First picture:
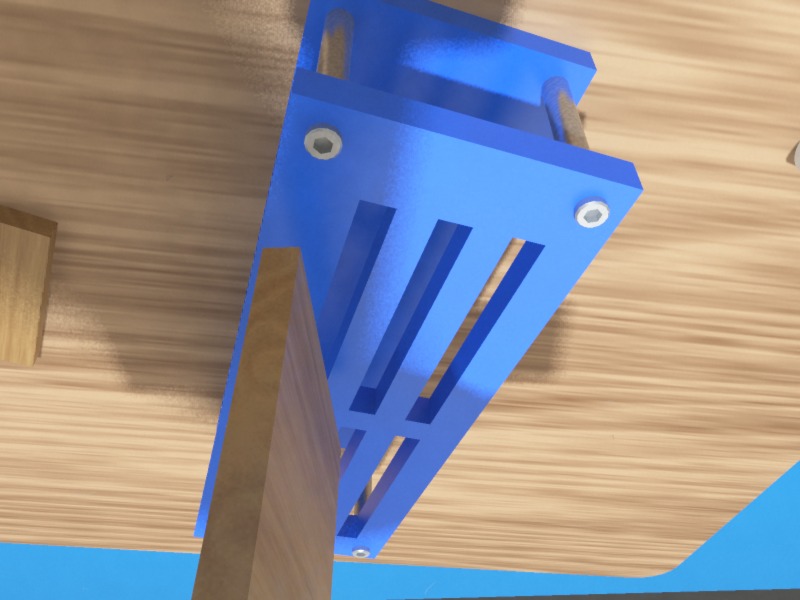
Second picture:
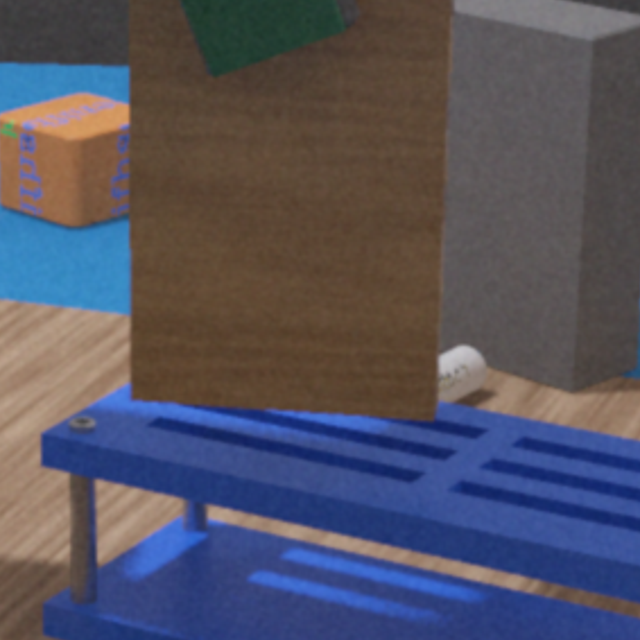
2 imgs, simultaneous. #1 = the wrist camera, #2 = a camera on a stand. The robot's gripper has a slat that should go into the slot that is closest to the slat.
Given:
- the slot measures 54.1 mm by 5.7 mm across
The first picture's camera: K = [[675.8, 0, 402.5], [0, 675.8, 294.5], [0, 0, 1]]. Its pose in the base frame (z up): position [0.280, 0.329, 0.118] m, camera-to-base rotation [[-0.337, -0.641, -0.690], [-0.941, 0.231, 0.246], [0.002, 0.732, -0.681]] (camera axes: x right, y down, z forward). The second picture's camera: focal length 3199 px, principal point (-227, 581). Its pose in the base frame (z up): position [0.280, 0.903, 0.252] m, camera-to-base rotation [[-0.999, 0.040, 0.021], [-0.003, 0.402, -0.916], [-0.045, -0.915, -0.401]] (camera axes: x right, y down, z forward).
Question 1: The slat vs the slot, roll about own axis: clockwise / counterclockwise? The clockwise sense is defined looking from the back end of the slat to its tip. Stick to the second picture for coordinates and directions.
Counterclockwise

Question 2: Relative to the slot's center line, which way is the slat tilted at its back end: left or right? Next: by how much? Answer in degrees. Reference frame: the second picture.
0.0°

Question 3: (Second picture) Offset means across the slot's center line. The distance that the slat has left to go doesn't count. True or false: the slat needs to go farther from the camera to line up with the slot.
True

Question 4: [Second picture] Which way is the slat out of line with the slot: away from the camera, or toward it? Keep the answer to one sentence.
It is out of line toward the camera.

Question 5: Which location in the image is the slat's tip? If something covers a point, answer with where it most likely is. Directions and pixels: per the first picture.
(308, 364)

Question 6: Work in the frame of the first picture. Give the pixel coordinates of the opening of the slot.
(335, 319)

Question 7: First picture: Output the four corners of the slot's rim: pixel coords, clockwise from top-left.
(359, 199), (396, 208), (317, 404), (290, 400)

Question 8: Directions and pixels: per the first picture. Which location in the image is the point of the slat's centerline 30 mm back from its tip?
(288, 542)

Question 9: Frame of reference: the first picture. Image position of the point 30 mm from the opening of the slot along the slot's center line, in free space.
(321, 476)

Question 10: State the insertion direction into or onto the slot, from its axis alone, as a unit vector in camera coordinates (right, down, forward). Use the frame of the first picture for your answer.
[0.00, -0.73, 0.68]

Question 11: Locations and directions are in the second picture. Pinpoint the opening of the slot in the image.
(282, 448)

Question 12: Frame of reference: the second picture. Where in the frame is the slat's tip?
(282, 406)

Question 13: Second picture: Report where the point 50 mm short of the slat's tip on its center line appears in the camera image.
(287, 131)

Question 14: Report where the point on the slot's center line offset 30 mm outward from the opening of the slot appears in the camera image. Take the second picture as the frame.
(285, 288)

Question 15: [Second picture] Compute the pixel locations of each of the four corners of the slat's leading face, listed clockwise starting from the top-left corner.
(135, 391), (437, 411), (434, 422), (129, 401)

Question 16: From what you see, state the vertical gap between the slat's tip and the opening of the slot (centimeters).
0.95 cm

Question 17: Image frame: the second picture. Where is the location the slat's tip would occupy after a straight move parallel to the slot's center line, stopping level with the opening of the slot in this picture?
(281, 456)

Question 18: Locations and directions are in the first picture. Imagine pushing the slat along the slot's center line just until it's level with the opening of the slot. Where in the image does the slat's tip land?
(313, 321)
